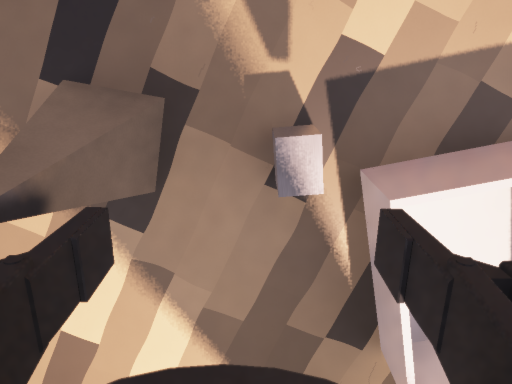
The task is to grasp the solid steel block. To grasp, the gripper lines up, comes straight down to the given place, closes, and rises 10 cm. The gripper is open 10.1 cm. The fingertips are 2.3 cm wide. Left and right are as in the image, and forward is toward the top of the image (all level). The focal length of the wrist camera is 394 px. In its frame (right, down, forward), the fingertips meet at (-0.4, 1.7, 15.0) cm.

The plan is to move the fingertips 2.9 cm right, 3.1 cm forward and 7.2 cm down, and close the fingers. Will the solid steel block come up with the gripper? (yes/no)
yes

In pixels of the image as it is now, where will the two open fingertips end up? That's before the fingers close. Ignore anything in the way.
(205, 124) and (396, 125)

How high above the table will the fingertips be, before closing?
0.7 cm

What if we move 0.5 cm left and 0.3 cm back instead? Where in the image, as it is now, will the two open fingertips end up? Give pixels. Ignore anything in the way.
(101, 244) and (363, 245)

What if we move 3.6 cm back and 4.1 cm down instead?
(147, 267) and (346, 267)
